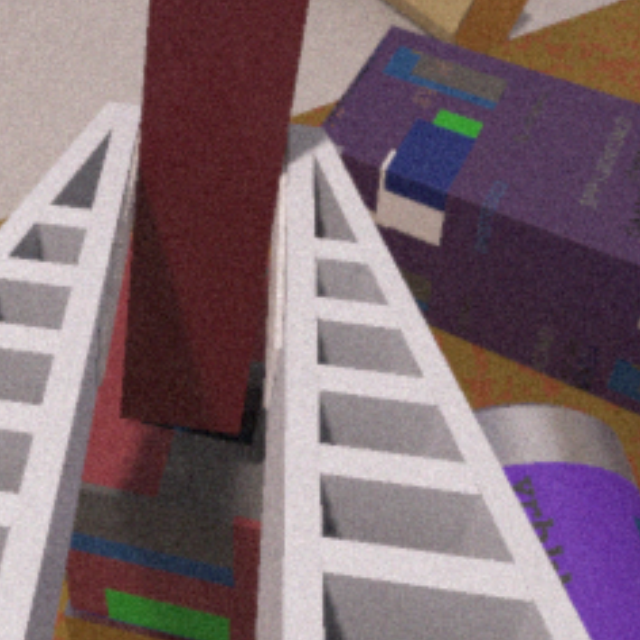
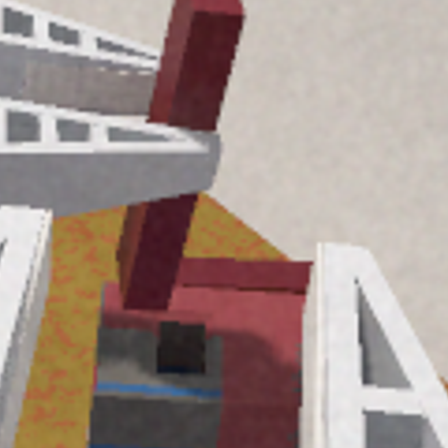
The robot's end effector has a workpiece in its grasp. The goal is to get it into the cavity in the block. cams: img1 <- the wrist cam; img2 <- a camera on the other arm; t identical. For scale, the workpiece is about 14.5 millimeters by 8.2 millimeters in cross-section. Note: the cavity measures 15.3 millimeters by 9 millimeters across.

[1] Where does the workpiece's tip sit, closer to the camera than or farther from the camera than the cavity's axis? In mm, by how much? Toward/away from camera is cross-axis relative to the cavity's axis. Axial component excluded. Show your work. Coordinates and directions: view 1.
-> View 1: lower end at (182, 399), cavity at (202, 398)
View 2: lower end at (140, 283), cavity at (182, 341)
Let g be the gap along the axis, d the offset away from view 1's camera, and s the offset to the right in view 1
s ≈ -2.6 mm
In view 1 it looks 0.0 mm out along the axis: 0.54 g + 0.84 d + 0.01 s = 0.0
In view 2 it looks 9.7 mm out along the axis: 0.76 g + 0.21 d - 0.61 s = 9.7
Solving: g = 13.0 mm, d = -8.3 mm
Answer: 8.3 mm closer

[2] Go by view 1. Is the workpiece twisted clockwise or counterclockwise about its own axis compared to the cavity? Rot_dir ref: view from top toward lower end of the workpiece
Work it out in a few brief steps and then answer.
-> Across its lower end, its midline runs from (124, 391) to (240, 407)
Matched to the cavity, that would run from (126, 385) to (239, 414)
So it's rolled about 8° counterclockwise
Answer: Counterclockwise

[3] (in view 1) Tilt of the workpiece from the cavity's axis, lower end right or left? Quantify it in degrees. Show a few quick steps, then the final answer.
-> Lower end at (182, 399)
50 mm back along its center line: (219, 75)
If it were straight, that would be at (164, 106)
The difference has a component of 57.1 px right
At about 10.23 px/mm, that's 57.1 / 10.23 = 5.6 mm
Its top leans asin(5.6 / 50) = 6° that way, so its lower end points left
Answer: 6° left

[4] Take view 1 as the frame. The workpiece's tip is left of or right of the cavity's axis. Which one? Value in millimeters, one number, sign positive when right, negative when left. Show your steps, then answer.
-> Lower end at (182, 399), cavity at (202, 398)
Gap along the axis ≈ 12.8 mm
Pushed straight in, it lands at (185, 454)
Its miss has a component of 19.8 px left
Scale that way ≈ 7.49 px/mm
Offset = 19.8 / 7.49 = 2.6 mm
Answer: -2.6

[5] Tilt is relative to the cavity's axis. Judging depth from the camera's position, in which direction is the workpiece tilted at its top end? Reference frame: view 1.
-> Away from the camera's position

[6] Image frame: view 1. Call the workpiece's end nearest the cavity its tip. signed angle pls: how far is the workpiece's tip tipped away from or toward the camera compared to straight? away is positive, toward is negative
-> -5°
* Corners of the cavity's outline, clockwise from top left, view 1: (156, 360), (264, 382), (251, 439), (139, 416)
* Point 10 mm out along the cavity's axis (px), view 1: (201, 355)
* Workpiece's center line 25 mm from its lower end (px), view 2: (166, 179)
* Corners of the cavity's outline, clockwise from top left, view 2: (159, 313), (206, 317), (205, 369), (157, 366)
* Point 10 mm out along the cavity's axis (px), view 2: (186, 299)
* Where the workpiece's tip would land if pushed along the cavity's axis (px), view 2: (136, 337)
